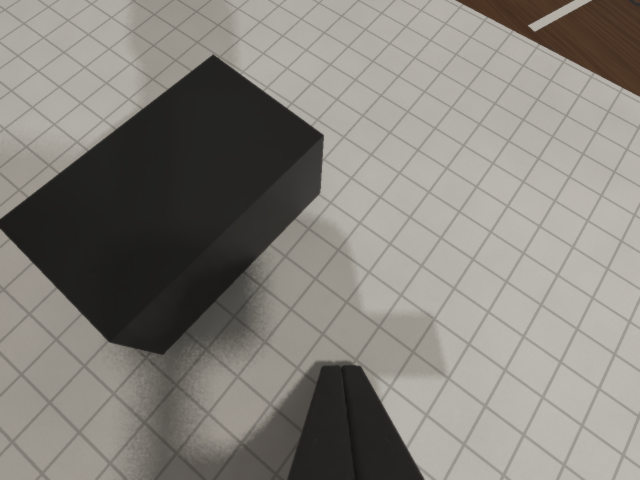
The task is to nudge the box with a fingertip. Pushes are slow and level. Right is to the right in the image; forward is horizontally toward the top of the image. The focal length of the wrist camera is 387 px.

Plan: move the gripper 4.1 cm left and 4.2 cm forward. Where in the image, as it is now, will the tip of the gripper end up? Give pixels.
(220, 243)

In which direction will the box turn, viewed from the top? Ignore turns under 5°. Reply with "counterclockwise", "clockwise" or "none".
none

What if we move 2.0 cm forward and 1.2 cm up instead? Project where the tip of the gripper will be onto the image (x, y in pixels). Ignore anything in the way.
(342, 302)

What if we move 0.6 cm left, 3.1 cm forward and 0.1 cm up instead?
(321, 275)

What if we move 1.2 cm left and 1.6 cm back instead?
(302, 432)

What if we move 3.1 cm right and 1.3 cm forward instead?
(436, 330)
